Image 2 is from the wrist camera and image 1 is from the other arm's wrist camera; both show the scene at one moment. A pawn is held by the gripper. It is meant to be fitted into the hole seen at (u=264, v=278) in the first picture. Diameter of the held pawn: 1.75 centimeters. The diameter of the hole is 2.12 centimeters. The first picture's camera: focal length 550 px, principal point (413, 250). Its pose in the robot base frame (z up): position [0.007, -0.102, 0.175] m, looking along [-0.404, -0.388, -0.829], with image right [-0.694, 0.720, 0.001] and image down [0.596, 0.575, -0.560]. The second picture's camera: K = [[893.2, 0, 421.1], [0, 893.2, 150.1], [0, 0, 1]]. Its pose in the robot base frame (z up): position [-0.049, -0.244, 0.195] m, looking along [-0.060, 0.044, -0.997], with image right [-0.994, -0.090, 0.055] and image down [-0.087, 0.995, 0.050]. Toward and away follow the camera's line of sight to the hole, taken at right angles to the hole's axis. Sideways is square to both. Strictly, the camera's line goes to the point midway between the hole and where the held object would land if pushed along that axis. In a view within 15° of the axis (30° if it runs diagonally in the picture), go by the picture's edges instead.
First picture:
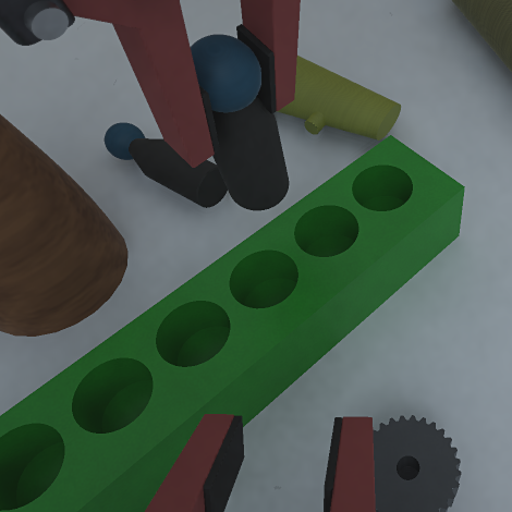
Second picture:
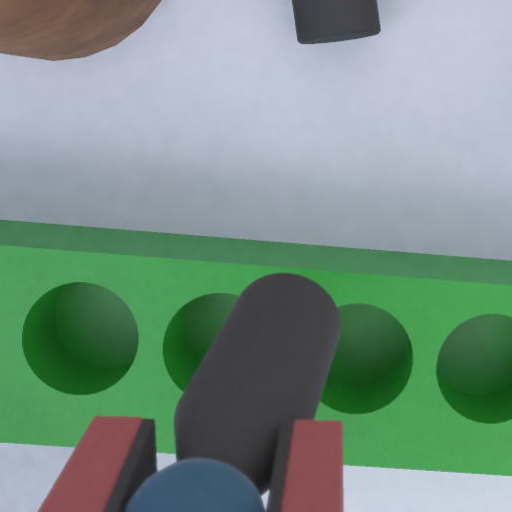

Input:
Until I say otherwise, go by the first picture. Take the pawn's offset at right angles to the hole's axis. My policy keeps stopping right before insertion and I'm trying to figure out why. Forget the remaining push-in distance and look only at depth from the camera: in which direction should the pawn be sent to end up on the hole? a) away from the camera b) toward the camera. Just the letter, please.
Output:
b
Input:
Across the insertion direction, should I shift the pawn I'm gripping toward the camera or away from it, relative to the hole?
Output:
I should shift it toward the camera.
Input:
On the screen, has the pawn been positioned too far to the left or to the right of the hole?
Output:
It has been positioned too far to the right.
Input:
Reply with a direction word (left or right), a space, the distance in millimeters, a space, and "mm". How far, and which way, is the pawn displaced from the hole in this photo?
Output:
right 8.6 mm
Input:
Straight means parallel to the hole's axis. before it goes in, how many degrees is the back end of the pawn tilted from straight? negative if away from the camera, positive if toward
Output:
+15°
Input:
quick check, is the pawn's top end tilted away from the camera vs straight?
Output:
no
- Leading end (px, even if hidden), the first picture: (259, 184)
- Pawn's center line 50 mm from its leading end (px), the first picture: (223, 74)
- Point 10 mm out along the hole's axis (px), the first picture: (256, 260)
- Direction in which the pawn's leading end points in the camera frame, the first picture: [-0.11, 0.35, 0.93]
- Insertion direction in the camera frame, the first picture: [0.00, 0.56, 0.83]
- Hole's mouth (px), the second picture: (220, 349)
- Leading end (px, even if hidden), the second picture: (287, 321)
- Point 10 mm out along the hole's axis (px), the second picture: (210, 364)
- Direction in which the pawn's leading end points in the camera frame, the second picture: [0.06, -0.28, 0.96]
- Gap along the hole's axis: 0.0232 m
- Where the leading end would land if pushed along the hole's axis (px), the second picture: (299, 291)
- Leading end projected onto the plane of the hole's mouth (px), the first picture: (275, 230)
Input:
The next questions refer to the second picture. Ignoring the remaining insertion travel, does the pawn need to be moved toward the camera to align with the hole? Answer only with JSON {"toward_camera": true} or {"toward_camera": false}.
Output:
{"toward_camera": false}
